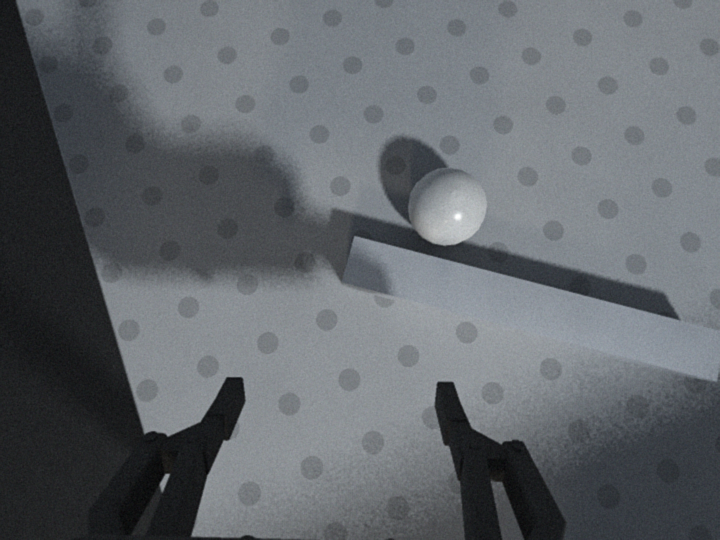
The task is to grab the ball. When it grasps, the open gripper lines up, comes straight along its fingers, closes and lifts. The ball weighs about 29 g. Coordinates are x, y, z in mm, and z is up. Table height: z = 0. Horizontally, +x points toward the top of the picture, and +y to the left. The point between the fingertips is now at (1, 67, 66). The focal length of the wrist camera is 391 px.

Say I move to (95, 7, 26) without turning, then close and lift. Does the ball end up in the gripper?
Yes.

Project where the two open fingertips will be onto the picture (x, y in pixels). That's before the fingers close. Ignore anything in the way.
(375, 210) and (521, 213)

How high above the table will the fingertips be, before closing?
26 mm

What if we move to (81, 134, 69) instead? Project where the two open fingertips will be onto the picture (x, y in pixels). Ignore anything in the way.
(107, 212) and (288, 216)

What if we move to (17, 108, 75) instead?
(144, 353) and (341, 357)

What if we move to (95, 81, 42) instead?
(239, 202) and (396, 205)

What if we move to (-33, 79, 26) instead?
(241, 443) and (400, 446)
